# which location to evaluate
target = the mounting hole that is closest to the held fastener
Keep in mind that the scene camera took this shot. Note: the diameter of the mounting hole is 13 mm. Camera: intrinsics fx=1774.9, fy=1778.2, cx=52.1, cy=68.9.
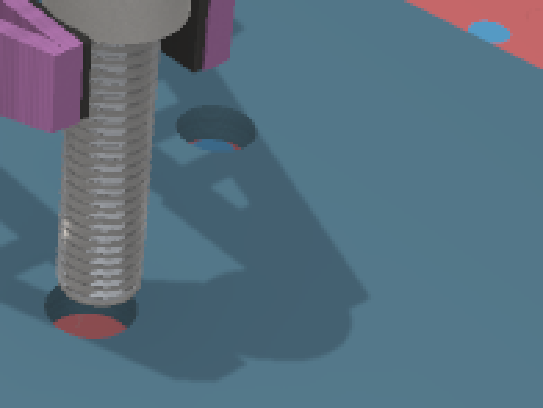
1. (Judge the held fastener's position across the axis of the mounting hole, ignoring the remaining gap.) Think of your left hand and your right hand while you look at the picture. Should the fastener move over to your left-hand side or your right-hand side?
It should move over to the left-hand side.
